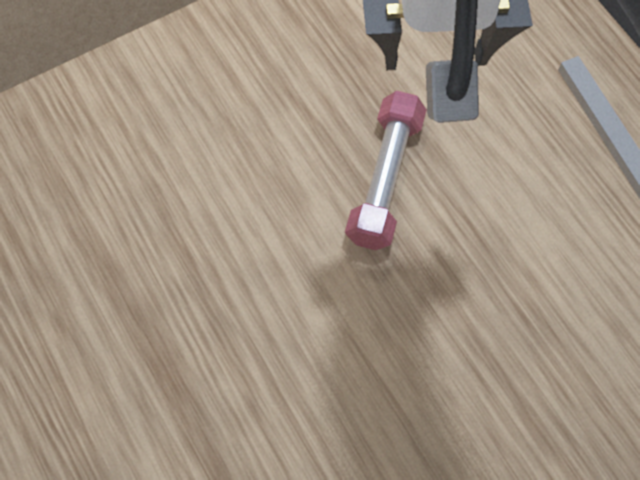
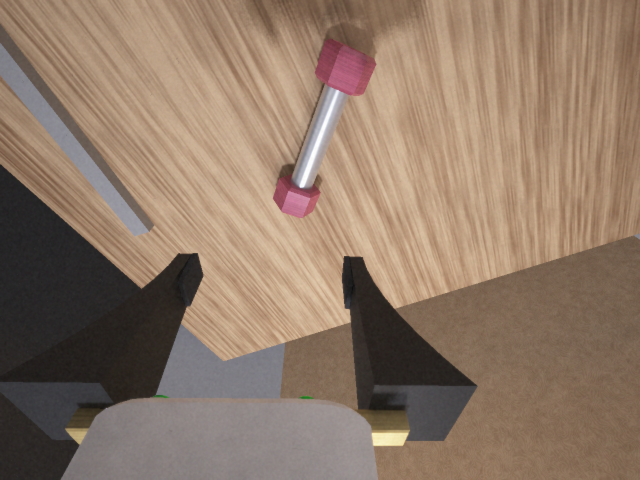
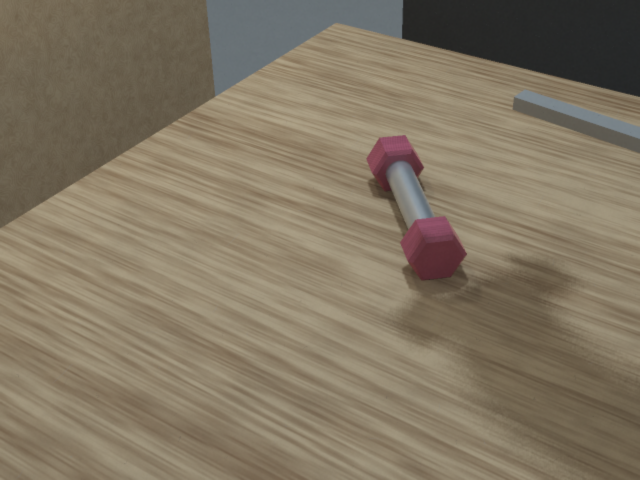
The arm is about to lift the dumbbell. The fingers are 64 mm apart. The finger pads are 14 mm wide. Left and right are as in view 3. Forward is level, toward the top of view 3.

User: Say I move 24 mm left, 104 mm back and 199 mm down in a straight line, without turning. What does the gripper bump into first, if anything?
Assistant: The dumbbell
